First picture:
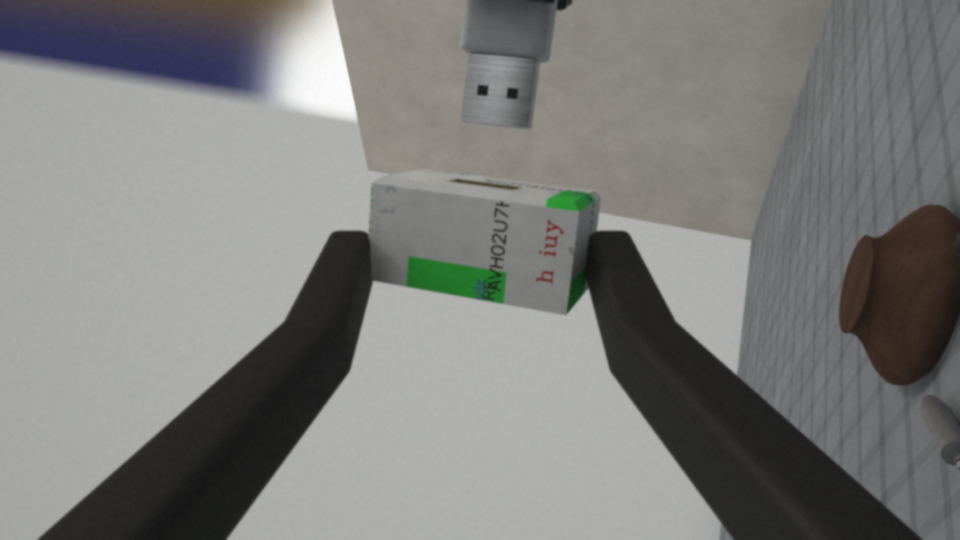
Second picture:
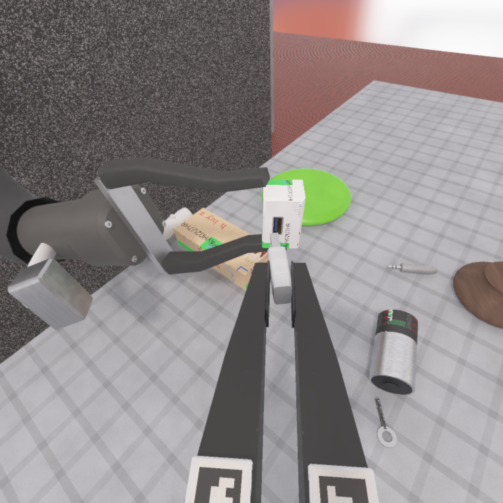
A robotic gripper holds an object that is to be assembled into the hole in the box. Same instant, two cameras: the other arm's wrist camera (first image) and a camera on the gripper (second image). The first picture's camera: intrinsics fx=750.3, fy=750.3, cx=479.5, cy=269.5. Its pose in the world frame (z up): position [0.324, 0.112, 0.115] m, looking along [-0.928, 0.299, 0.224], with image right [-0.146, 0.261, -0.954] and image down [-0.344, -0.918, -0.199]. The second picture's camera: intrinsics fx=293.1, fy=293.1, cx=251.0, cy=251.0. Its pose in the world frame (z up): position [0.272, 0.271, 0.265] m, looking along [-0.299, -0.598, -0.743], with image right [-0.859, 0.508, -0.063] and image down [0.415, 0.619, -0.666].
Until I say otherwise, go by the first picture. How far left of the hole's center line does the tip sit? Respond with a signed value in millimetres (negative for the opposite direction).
-1.0

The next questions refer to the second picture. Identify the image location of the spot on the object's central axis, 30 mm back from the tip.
(280, 282)

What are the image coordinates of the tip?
(274, 240)

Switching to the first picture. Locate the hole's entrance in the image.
(485, 184)

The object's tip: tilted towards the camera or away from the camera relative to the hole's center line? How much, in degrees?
Towards, 4.9°

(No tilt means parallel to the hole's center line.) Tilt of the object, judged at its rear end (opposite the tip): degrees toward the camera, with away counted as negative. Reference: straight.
-4.9°

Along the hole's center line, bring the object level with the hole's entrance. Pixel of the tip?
(490, 186)

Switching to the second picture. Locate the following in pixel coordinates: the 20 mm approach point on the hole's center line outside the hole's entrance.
(278, 250)

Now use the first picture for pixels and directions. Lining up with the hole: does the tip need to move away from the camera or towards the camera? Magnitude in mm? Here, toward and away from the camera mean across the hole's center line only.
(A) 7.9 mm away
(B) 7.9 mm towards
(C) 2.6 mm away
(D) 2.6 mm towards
C

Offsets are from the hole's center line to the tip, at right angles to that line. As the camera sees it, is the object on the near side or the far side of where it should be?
the near side

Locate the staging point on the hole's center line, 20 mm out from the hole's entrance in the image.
(495, 72)

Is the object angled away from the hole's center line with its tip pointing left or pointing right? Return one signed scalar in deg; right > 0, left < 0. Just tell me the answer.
-1.6

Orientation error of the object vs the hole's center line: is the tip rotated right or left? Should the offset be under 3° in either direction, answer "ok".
ok

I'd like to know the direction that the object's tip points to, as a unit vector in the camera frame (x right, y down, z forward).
[-0.12, 0.98, 0.15]

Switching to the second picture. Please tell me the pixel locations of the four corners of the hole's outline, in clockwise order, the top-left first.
(273, 217), (282, 217), (281, 233), (272, 233)

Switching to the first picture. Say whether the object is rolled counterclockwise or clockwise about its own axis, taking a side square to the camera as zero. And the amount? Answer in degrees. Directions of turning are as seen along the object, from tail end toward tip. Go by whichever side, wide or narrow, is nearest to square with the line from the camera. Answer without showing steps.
Clockwise, 13.4°

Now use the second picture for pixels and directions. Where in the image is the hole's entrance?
(277, 225)

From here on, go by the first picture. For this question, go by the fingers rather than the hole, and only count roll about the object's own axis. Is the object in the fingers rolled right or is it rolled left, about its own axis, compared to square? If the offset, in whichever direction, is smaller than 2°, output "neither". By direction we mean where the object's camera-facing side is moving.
neither

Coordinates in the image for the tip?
(496, 126)

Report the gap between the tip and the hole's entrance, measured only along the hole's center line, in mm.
10.7 mm

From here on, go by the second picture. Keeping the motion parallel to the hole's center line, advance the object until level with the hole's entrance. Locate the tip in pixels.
(273, 228)

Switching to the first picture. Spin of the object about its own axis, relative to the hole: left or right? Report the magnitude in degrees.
Right, 3.4°
